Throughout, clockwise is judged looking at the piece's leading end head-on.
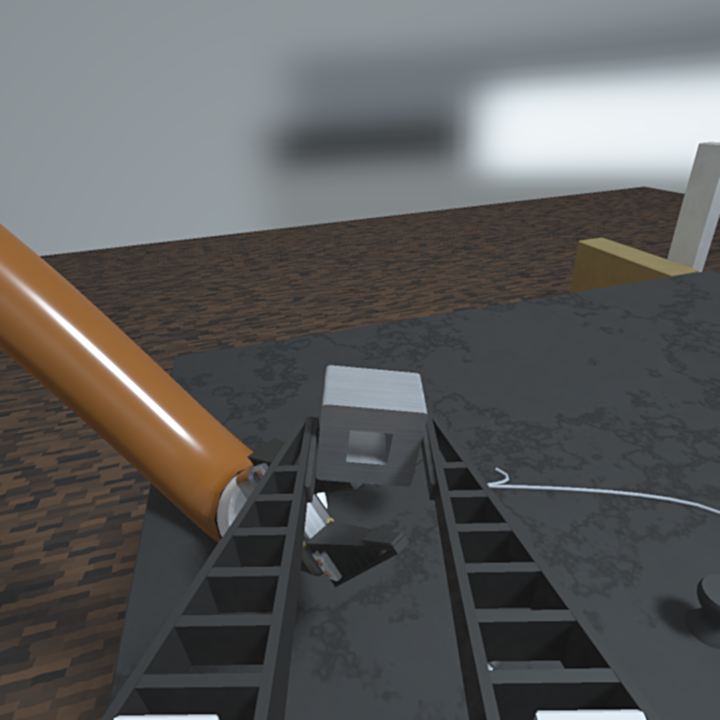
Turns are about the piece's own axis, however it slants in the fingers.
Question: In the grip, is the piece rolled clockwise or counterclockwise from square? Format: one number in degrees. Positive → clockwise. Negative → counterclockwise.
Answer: -8.0
